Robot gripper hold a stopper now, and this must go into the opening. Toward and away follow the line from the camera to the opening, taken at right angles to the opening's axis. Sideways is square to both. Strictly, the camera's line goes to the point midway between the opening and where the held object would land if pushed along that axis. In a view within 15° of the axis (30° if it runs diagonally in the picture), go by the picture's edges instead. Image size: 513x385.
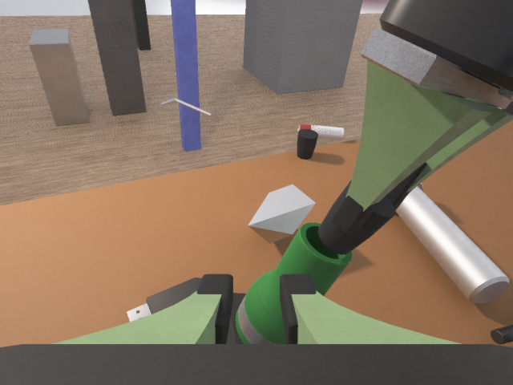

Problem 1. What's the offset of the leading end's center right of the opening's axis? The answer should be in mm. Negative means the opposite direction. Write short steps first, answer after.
Leading end at [334, 239], opening at [326, 241]
Gap along the axis ≈ 3.7 mm
Pushed straight in, it lands at [329, 245]
Its miss has a component of 5.0 px right
Scale that way ≈ 2.41 px/mm
Offset = 5.0 / 2.41 = 2.1 mm
Answer: 2.1
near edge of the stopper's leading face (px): [328, 248]
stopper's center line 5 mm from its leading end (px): [340, 231]
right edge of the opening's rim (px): [345, 255]
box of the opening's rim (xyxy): [305, 226, 346, 259]
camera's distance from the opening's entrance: 14.7 cm
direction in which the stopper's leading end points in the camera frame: [-0.44, 0.70, 0.56]
